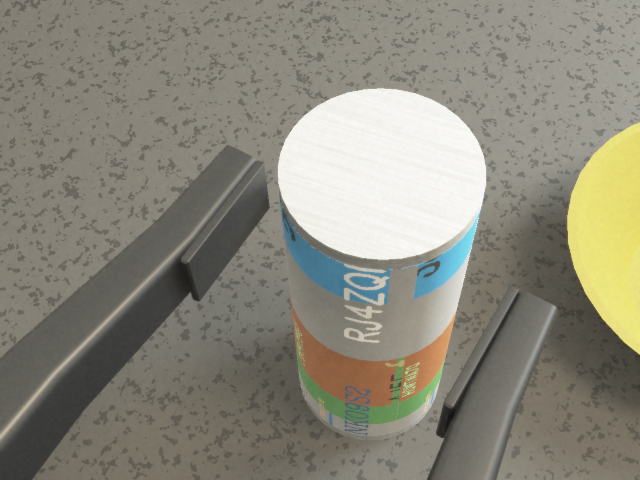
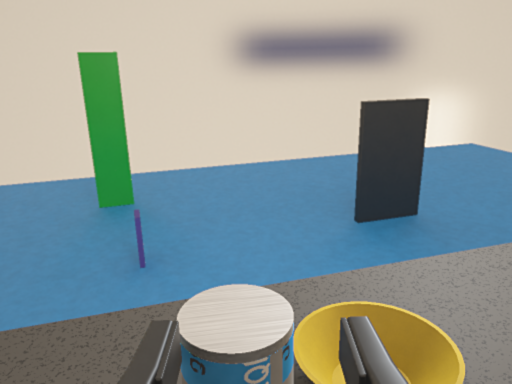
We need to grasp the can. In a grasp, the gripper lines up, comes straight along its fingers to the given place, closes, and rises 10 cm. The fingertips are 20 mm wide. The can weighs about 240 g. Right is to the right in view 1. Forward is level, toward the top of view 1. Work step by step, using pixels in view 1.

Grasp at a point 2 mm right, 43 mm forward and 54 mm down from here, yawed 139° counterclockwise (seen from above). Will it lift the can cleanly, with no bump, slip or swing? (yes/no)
Open fingertips: (344, 134) and (413, 299)
Their height above the table: 81 mm
Way in: a finger hits the can at (464, 272).
Answer: no
